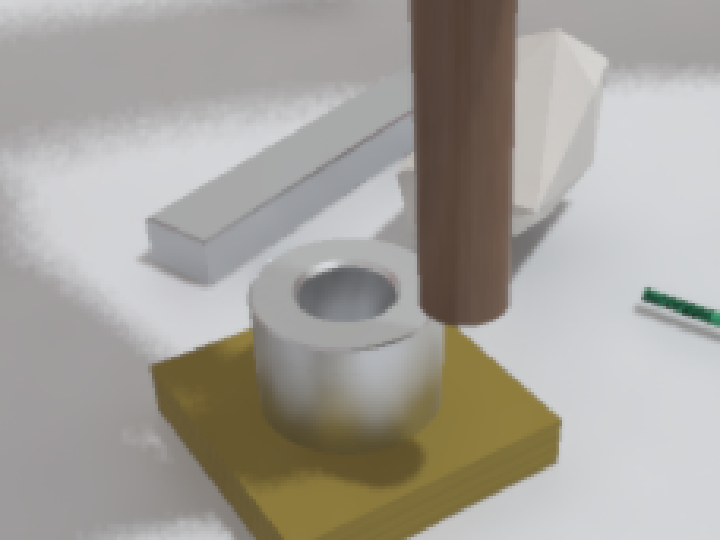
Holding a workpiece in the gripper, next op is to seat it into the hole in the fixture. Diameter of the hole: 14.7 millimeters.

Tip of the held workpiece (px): [464, 304]
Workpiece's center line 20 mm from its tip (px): [463, 165]
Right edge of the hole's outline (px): [395, 289]
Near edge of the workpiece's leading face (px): [466, 327]
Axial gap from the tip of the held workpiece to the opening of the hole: 10 mm
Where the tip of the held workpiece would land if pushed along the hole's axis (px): [462, 364]
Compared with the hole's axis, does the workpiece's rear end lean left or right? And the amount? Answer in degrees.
Left, 1°
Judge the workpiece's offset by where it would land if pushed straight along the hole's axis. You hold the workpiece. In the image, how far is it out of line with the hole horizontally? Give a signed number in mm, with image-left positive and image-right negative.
-17 mm
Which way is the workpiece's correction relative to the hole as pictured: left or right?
Left
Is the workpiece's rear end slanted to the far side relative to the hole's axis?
Yes
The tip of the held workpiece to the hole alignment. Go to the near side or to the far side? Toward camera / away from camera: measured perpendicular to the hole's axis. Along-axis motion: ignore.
Far side
